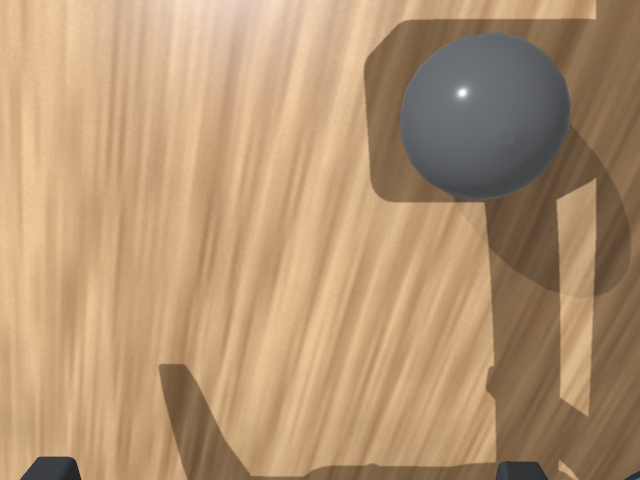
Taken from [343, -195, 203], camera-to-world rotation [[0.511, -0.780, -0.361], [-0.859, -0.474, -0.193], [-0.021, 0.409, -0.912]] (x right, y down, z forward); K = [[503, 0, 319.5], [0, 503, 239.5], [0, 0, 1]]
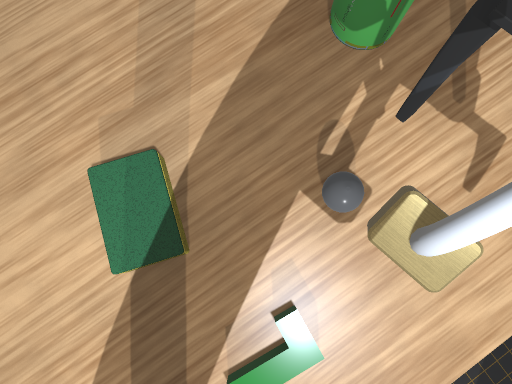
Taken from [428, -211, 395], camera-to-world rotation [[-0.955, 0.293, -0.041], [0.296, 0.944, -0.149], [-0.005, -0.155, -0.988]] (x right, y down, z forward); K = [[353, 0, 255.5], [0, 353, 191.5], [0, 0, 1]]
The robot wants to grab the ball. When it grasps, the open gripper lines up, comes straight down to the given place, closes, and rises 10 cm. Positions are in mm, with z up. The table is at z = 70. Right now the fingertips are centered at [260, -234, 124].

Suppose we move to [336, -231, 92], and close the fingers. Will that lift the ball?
Yes.

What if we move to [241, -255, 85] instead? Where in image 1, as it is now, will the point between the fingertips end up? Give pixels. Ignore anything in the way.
[325, 434]
